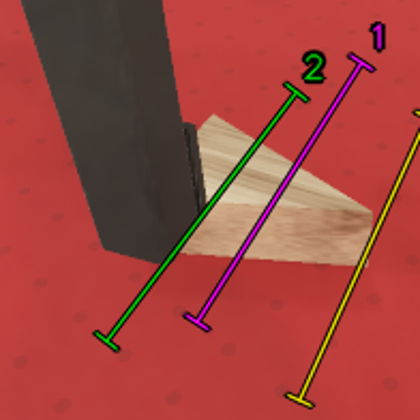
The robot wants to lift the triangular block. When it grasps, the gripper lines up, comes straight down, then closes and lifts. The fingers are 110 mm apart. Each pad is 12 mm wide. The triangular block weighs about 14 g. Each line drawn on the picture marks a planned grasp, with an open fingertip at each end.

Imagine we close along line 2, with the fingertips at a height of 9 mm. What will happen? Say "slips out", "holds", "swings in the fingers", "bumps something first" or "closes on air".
holds
